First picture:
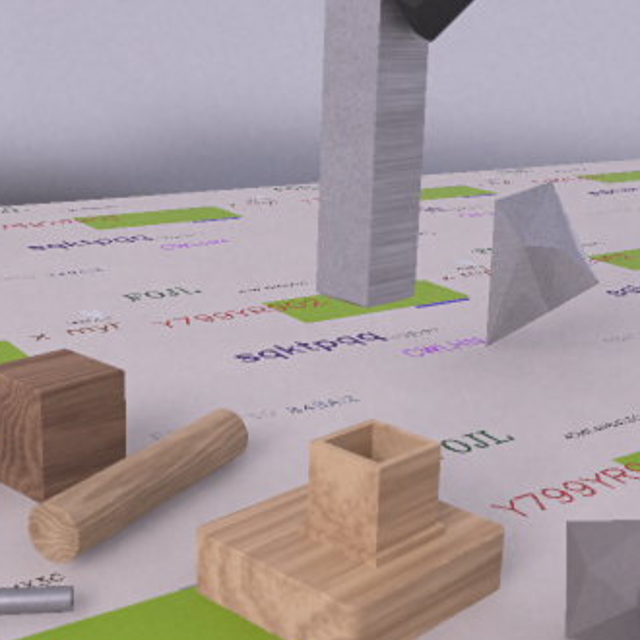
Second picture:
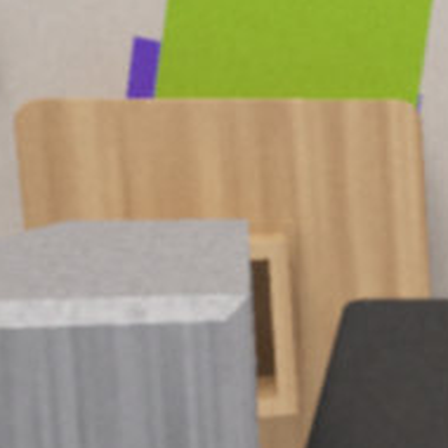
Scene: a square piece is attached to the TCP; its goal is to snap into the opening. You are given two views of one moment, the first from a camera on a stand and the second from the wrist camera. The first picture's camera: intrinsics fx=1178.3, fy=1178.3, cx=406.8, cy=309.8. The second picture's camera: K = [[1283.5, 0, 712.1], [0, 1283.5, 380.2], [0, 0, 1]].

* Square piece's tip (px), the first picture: (365, 296)
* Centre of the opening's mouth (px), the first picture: (375, 442)
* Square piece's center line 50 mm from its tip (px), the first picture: (373, 103)
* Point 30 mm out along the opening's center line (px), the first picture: (380, 338)
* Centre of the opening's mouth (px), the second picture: (198, 332)
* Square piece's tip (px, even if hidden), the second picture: (165, 301)
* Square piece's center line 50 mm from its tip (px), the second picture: (127, 360)
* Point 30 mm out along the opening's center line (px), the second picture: (190, 360)
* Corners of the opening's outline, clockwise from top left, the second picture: (113, 263), (269, 258), (278, 398), (126, 408)
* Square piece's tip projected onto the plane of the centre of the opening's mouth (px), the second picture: (183, 274)
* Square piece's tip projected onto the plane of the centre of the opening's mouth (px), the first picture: (358, 451)
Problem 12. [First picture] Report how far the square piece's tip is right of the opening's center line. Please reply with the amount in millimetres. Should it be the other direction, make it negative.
-4.6
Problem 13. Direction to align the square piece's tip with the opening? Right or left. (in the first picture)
Right
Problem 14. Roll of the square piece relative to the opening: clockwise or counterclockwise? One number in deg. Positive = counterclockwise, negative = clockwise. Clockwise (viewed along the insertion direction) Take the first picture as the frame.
-1
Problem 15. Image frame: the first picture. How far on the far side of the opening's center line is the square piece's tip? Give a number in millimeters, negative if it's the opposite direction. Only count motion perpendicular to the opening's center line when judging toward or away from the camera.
-7.3
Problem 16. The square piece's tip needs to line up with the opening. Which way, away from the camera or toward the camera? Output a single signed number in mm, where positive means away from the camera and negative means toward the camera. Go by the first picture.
7.3
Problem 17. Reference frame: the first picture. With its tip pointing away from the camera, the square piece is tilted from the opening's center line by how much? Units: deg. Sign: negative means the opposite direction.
0
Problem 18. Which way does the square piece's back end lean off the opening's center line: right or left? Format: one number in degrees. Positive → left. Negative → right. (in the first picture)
0
